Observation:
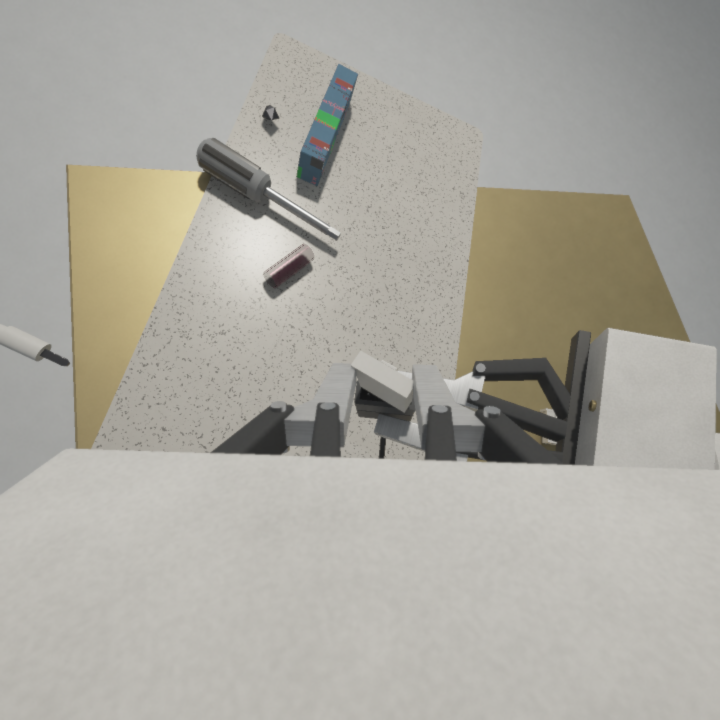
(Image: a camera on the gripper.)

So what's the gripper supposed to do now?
Tilt the held wire connector's back end 3° to the right, pivoting on its leading end. Roll it 26° anticlockwise, as seen from its back end. Then slide it straight in.

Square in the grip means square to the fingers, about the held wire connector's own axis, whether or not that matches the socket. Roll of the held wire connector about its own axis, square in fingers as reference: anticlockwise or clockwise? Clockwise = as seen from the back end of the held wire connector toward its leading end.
clockwise

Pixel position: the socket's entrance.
[386, 394]

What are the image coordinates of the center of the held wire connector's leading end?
[385, 393]

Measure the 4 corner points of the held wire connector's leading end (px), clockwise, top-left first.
[368, 374], [412, 400], [404, 412], [360, 386]

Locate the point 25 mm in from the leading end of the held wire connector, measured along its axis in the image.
[383, 377]

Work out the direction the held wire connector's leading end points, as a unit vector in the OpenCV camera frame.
[0.09, 0.33, 0.94]

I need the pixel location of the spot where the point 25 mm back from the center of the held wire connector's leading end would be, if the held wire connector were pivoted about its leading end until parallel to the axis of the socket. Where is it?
[386, 377]

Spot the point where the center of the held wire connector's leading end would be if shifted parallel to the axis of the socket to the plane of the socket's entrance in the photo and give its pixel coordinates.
[385, 394]

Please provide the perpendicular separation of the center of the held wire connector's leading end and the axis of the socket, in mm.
0.1 mm
